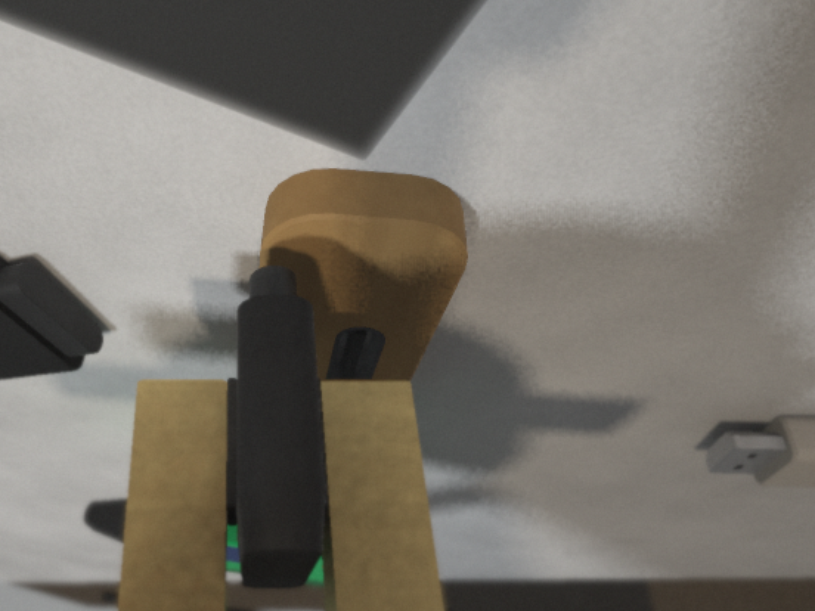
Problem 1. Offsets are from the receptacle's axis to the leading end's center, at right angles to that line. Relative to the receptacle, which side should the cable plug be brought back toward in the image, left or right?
Right
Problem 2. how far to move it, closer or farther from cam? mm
farther, 23.7 mm
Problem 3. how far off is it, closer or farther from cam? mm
closer, 23.7 mm
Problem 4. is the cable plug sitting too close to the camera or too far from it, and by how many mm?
too close to the camera, 23.7 mm
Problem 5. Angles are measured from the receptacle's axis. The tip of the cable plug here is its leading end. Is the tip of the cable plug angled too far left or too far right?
Too far left
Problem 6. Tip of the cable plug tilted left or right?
Left
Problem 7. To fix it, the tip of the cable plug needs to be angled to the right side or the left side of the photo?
It needs to be angled to the right side.
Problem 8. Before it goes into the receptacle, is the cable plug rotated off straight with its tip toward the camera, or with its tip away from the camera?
It's rotated with its tip toward the camera.
